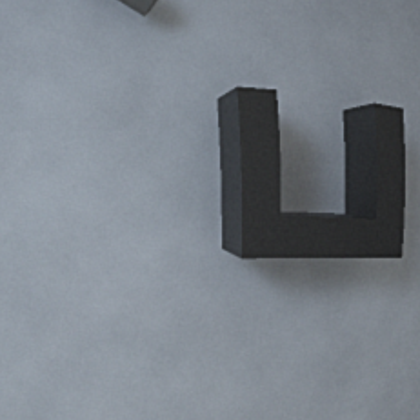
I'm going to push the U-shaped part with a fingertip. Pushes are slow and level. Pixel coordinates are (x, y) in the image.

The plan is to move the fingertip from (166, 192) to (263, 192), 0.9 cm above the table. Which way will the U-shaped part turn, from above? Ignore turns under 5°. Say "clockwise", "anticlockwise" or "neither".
neither
